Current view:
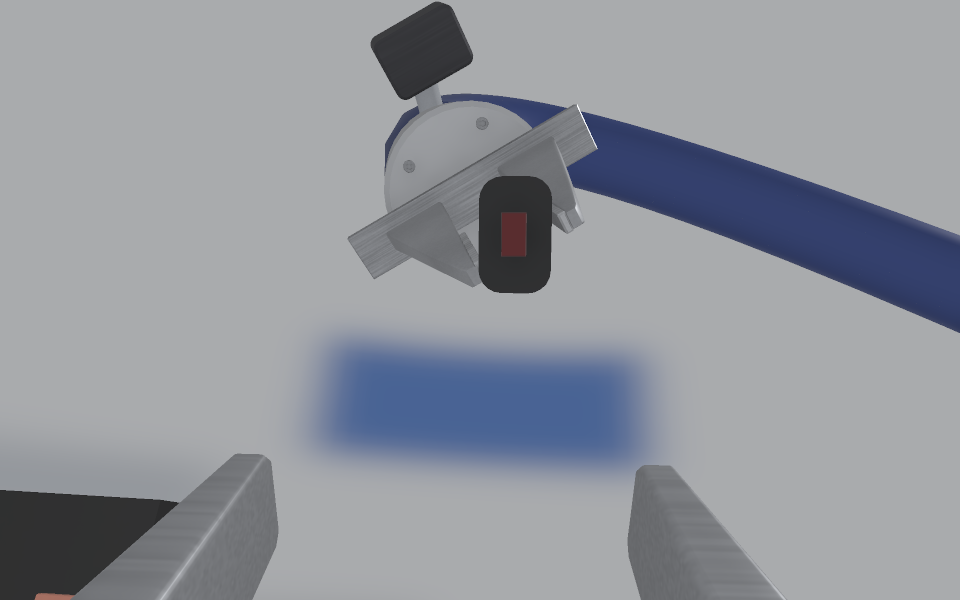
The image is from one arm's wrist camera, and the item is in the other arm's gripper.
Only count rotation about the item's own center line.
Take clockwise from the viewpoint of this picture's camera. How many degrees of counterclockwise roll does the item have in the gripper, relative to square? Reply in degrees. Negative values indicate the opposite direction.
-30.8
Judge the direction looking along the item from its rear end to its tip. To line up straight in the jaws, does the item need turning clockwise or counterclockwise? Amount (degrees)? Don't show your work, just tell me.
clockwise, 30.8 deg
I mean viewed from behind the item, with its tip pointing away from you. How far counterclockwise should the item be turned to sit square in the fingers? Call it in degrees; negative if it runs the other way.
-30.8
